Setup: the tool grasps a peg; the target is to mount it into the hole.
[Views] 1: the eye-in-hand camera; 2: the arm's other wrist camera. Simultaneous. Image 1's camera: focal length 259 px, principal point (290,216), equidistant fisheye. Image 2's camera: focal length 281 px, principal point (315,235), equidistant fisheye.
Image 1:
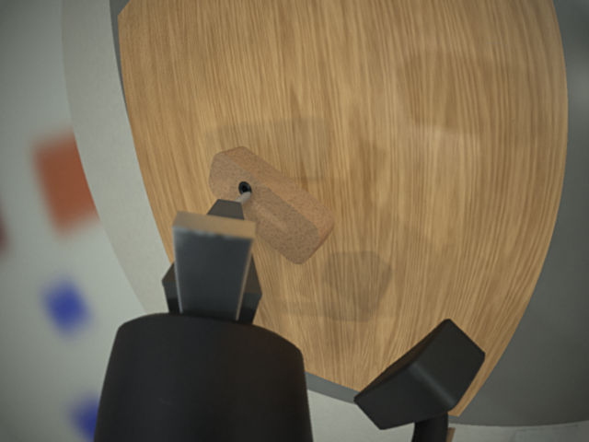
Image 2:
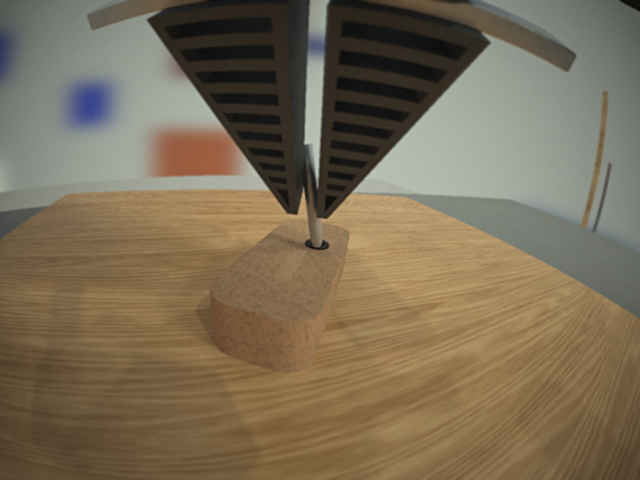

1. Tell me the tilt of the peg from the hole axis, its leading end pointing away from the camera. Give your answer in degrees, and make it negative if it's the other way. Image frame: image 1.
-9
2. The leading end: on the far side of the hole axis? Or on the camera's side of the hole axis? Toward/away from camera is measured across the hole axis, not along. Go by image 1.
camera's side
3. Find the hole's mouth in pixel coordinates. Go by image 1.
(244,190)
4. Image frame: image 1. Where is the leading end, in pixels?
(249,193)
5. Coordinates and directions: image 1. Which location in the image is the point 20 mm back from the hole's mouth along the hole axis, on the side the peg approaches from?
(221,200)
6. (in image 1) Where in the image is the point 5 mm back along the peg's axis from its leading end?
(244,197)
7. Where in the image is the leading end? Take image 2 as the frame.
(317,246)
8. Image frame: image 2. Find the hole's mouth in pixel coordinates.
(317,242)
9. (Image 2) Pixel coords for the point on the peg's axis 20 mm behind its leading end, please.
(312,202)
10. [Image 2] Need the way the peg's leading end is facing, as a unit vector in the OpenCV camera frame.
[0.11, 0.94, 0.34]
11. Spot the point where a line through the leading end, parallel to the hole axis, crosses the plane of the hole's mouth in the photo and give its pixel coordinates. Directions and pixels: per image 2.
(317,247)
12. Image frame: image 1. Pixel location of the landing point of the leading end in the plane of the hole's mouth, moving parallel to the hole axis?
(250,193)
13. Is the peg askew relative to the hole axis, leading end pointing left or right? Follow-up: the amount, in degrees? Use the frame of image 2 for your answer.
13 degrees right
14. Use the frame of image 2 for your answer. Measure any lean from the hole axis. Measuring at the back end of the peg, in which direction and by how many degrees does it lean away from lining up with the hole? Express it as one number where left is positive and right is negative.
+13°
